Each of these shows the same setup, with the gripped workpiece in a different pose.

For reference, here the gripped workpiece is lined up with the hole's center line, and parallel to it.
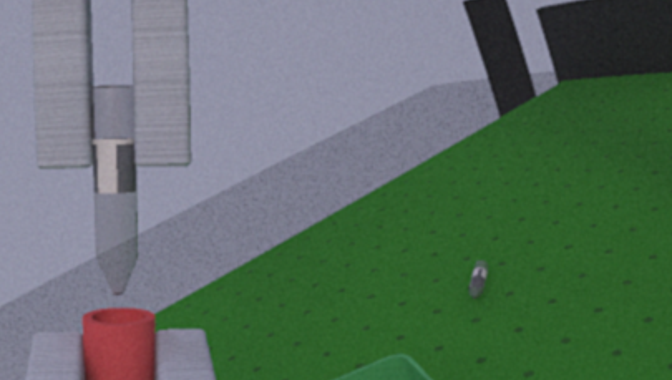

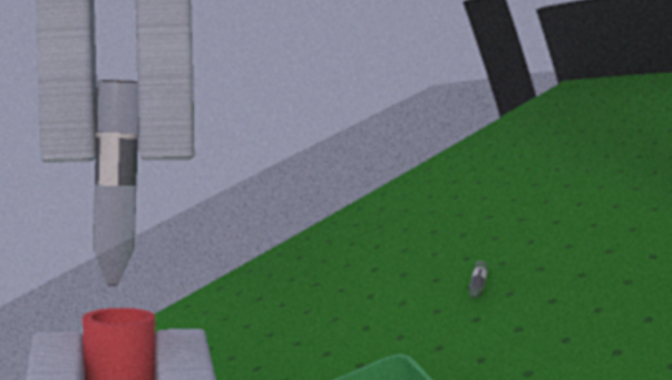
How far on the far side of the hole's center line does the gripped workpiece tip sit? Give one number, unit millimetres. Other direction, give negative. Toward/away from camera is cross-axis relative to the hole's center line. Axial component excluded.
3.4

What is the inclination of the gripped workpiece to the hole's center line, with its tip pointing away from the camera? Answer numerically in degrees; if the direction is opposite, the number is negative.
0

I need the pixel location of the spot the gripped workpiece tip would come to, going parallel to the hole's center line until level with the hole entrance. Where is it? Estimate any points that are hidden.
(112, 313)

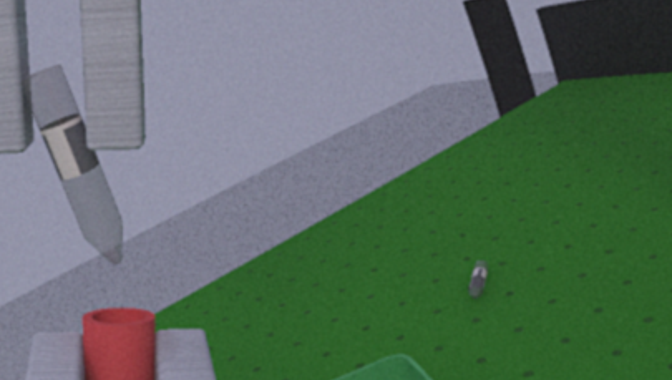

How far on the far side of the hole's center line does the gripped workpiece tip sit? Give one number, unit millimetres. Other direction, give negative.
3.6

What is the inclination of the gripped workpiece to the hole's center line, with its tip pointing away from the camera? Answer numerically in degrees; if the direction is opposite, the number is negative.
11

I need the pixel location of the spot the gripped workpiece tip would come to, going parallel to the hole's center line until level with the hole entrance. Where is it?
(117, 312)

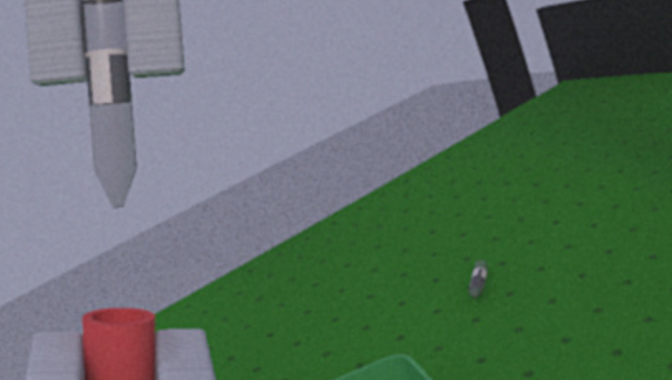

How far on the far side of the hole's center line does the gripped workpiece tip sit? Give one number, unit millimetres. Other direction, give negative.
1.4

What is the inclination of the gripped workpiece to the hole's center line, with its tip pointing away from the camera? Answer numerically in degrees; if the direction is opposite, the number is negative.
0

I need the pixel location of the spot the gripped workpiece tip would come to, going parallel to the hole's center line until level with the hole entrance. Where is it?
(121, 314)
